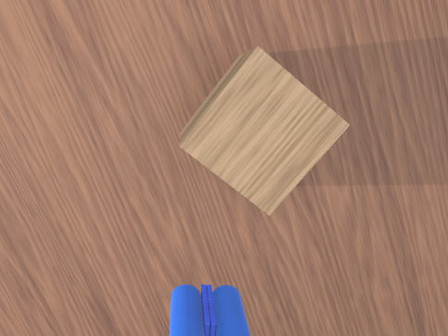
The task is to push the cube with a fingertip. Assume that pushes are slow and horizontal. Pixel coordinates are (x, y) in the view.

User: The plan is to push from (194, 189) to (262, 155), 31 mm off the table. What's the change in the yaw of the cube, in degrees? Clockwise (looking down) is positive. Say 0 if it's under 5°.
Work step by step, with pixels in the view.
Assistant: In the view, it goes mostly right.
The center of mass is at (253, 129).
The push's line passes below the center of mass.
Pushing right, below the center of mass, turns it counterclockwise.
Answer: -34
